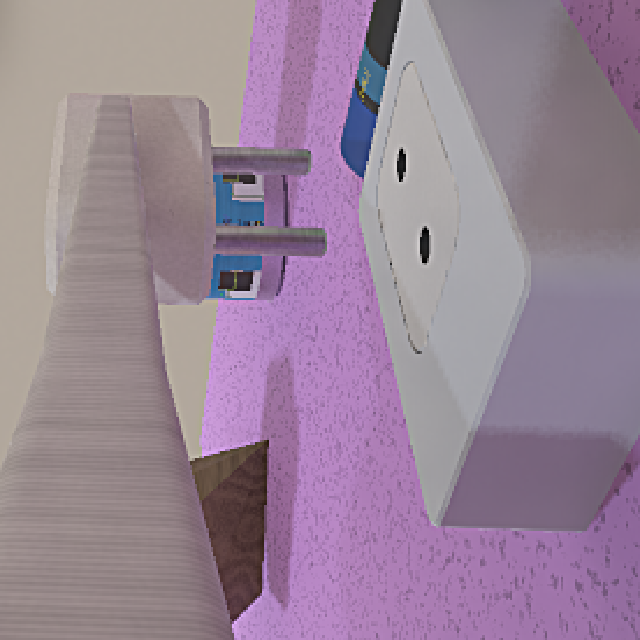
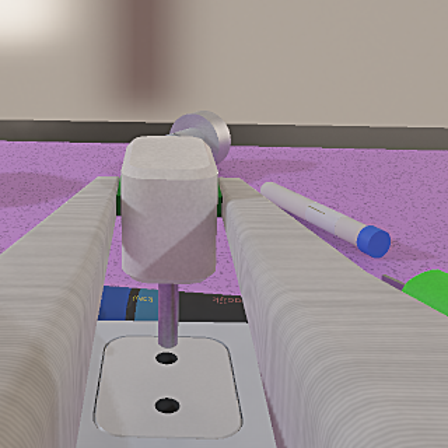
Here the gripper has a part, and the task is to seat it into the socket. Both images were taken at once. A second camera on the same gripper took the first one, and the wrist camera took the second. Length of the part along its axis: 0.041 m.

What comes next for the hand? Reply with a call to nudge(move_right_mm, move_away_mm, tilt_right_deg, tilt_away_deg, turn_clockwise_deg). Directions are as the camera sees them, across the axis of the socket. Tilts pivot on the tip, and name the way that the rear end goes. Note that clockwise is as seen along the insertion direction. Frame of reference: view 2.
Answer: nudge(0.0, 0.0, 0, 0, 0)
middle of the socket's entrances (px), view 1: (412, 203)
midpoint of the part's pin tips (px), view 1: (317, 200)
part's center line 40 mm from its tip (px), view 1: (61, 193)
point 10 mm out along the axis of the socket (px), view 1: (348, 201)
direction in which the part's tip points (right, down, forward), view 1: [1.00, 0.03, -0.02]
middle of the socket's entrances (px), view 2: (166, 380)
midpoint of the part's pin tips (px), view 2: (167, 322)
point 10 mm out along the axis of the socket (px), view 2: (167, 341)
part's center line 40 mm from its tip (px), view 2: (168, 156)
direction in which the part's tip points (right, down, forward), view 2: [0.00, 0.98, 0.17]
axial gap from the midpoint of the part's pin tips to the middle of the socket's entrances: 15 mm
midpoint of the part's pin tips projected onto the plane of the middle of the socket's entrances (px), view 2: (166, 380)
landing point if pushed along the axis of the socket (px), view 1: (412, 203)
